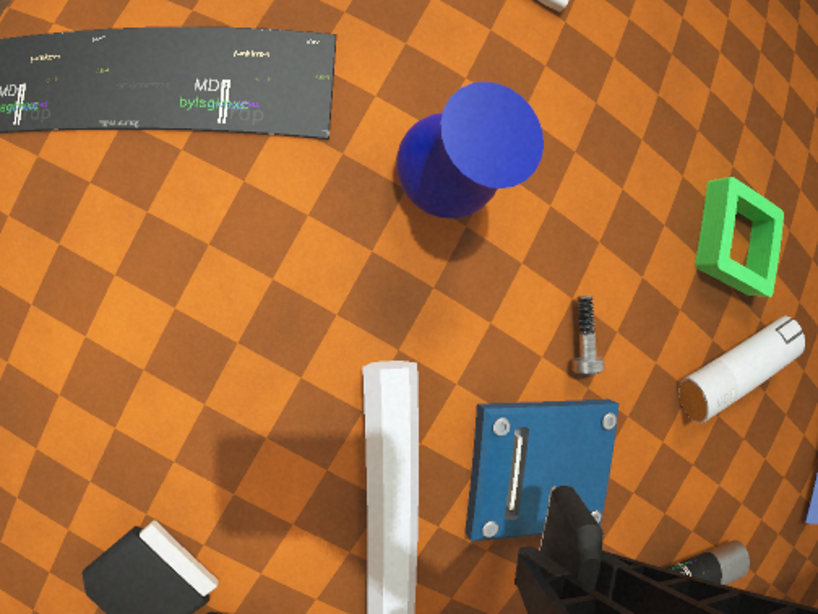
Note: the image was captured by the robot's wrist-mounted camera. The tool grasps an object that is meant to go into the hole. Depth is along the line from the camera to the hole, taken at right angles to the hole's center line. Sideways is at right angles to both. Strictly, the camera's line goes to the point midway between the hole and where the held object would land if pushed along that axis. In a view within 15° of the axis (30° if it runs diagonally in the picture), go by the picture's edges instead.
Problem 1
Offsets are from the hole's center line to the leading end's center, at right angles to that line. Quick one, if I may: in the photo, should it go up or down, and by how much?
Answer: Up, 6.4 mm
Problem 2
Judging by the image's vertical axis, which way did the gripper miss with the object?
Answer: Down
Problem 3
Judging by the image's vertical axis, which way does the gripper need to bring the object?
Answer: Up
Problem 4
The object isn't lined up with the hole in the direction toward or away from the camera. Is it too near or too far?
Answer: Too far
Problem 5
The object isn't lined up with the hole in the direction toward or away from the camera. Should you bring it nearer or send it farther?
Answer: Nearer
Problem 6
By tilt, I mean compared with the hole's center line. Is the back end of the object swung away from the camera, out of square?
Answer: No
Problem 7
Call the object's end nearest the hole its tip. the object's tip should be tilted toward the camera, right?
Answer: yes
